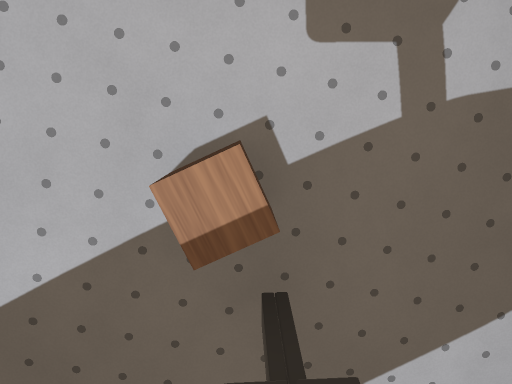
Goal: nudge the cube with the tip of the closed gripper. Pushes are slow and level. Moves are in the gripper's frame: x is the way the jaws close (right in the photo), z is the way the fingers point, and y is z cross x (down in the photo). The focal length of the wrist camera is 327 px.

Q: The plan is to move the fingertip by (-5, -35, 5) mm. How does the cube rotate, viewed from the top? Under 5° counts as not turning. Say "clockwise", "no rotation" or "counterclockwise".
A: counterclockwise

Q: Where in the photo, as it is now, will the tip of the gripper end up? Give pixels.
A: (258, 212)

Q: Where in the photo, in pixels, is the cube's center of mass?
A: (219, 198)

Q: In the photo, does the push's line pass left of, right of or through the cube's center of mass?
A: Right of it

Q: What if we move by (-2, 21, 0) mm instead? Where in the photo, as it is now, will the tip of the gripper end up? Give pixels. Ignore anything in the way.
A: (269, 352)

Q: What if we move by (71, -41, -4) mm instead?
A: (498, 199)

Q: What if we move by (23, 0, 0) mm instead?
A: (337, 304)

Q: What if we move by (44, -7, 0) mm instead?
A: (397, 286)

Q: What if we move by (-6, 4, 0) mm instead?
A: (257, 317)
